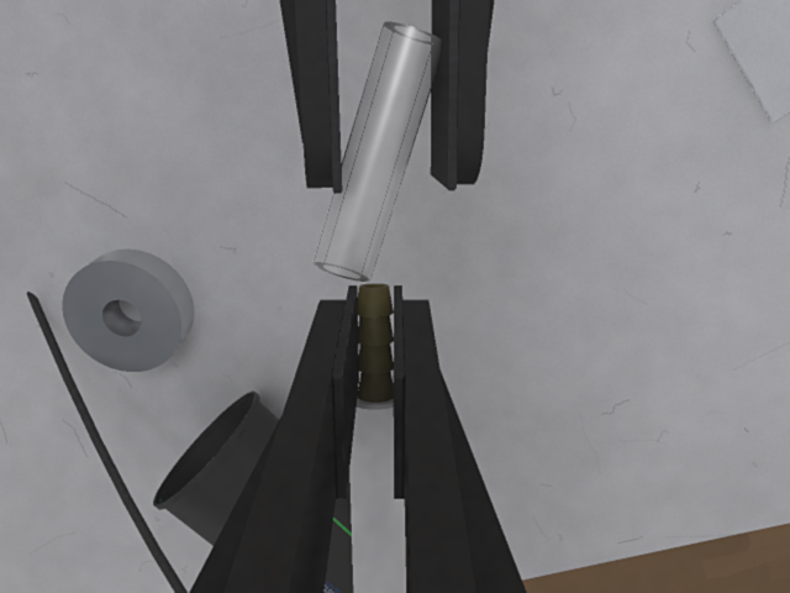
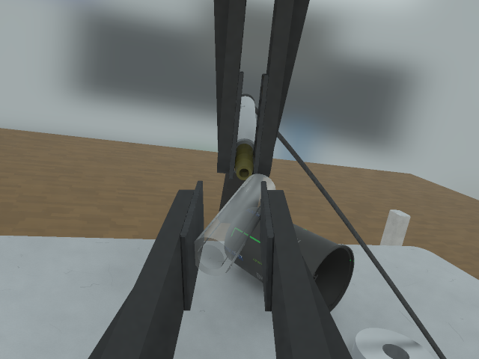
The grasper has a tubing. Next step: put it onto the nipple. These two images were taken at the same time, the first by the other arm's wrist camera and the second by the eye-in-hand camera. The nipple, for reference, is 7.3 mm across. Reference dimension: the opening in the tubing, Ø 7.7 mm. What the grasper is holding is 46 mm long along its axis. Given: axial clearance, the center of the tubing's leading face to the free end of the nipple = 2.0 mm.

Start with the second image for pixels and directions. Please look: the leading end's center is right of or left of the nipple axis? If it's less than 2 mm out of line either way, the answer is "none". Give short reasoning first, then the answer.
Leading end at (260, 188), nipple at (244, 173)
Gap along the axis ≈ 2.0 mm
Pushed straight on, it lands at (259, 186)
Its miss has a component of 15.6 px right
Scale that way ≈ 2.74 px/mm
Offset = 15.6 / 2.74 = 5.7 mm
Answer: Right
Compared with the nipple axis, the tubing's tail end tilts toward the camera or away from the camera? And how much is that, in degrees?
2° toward
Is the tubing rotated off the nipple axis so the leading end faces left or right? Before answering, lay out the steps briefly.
Leading end at (260, 188)
30 mm back along its center line: (231, 228)
If it were straight, that would be at (263, 232)
The difference has a component of 31.6 px left
At about 3.36 px/mm, that's 31.6 / 3.36 = 9.4 mm
Its tail end leans asin(9.4 / 30) = 18° that way, so its leading end points right
Answer: Right
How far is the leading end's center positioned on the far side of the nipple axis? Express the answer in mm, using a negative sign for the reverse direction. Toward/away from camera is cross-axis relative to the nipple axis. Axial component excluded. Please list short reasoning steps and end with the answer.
The second image: leading end at (260, 188), nipple at (244, 173)
The first image: leading end at (341, 271), nipple at (374, 286)
Let g be the gap along the axis, d the offset away from the second image's camera, and s the offset to the right in the second image
s ≈ 5.7 mm
In the second image it looks 5.6 mm out along the axis: 0.4 g + 0.91 d - 0.04 s = 5.6
In the first image it looks 2.9 mm out along the axis: 0.98 g + 0.19 d - 0.02 s = 2.9
Solving: g = 2.0 mm, d = 5.5 mm
Answer: 5.5
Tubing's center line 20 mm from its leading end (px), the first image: (372, 171)
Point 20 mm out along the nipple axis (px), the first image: (371, 178)
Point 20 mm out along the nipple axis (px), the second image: (243, 198)
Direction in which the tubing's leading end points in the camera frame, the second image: [0.33, -0.38, 0.86]
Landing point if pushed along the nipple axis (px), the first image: (342, 281)
